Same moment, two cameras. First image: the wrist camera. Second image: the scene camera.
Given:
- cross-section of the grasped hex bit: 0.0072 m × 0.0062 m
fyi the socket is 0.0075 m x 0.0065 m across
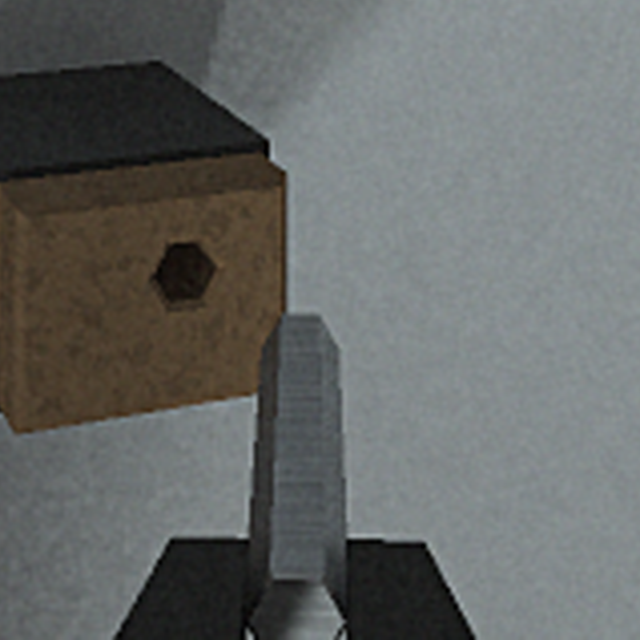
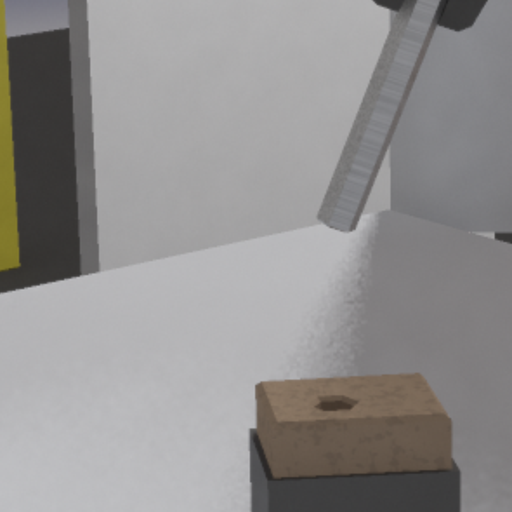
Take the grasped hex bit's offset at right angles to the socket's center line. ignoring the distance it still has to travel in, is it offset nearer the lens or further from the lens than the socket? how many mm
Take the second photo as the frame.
nearer the lens, 4 mm
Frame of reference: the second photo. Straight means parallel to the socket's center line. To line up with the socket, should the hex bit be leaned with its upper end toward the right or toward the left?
Its upper end should be leaned toward the left.
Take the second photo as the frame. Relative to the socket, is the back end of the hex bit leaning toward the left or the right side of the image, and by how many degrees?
Toward the right side, 22 degrees
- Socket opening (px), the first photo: [188, 273]
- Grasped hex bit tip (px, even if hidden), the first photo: [300, 346]
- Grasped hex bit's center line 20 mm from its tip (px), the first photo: [299, 438]
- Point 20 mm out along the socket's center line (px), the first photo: [249, 338]
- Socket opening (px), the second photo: [333, 403]
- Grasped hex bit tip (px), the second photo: [334, 226]
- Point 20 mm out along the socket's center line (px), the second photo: [331, 296]
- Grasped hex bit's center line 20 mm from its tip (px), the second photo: [377, 119]
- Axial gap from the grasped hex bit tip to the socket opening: 34 mm
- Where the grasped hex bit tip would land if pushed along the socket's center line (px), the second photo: [337, 411]
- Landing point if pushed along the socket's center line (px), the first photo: [187, 234]
